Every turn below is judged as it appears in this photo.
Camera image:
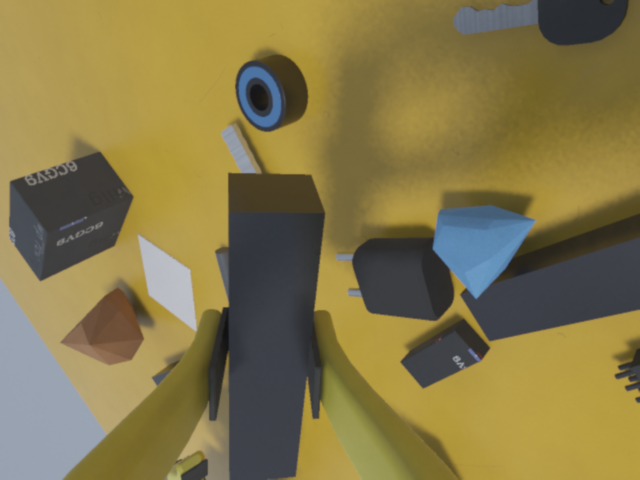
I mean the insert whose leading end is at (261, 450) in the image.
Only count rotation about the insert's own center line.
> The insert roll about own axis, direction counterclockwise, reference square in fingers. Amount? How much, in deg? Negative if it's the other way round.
5.0
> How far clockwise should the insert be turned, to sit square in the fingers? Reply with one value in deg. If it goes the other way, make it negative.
5.0
